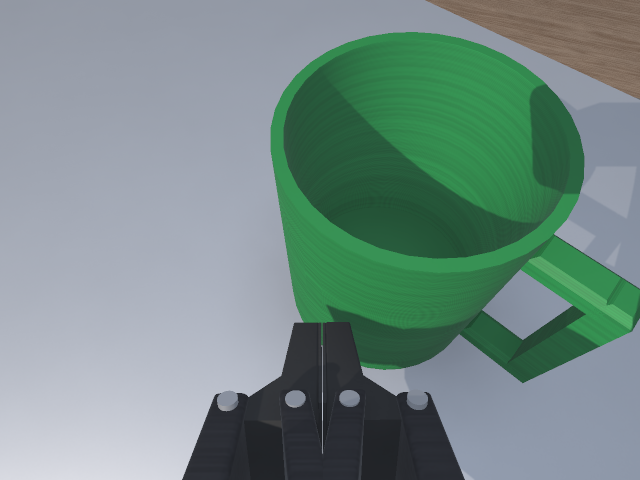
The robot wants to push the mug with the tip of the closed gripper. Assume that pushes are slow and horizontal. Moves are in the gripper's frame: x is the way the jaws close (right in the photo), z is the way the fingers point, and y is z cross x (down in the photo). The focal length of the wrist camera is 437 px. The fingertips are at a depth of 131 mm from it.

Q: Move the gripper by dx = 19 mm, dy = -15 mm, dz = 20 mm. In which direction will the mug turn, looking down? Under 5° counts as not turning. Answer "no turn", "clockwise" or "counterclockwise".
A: no turn

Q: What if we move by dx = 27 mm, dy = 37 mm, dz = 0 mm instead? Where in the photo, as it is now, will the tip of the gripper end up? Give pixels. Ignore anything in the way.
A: (402, 435)

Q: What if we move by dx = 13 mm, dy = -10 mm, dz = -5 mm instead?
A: (366, 333)

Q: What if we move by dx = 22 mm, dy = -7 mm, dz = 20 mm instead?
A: (386, 293)

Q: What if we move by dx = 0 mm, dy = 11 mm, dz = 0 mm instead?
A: (322, 377)

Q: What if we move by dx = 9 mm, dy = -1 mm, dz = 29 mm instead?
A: (347, 292)

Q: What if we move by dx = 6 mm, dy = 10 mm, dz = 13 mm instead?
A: (340, 346)

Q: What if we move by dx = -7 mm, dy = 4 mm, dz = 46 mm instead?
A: (303, 282)
